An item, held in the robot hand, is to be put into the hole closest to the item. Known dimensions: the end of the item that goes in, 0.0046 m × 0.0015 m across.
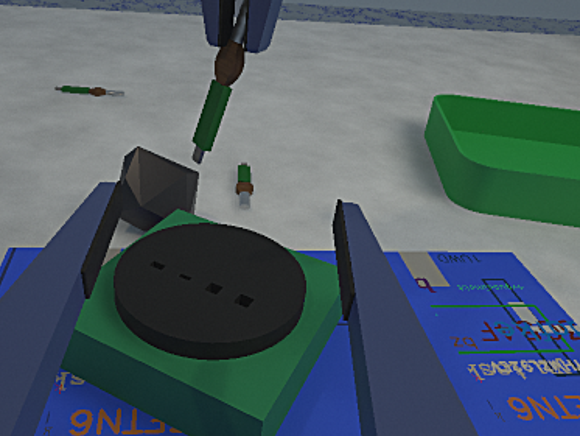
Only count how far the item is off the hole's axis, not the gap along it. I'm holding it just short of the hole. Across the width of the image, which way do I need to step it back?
To the left.
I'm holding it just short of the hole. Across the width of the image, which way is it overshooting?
To the right.
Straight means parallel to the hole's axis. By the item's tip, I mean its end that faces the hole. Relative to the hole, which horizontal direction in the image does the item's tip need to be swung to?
Right
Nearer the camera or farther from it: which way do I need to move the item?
Nearer the camera.
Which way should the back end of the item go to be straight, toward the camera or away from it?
Toward the camera, by 8°.
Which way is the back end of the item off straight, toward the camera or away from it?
Away from the camera, by 8°.
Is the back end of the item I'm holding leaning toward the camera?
No.
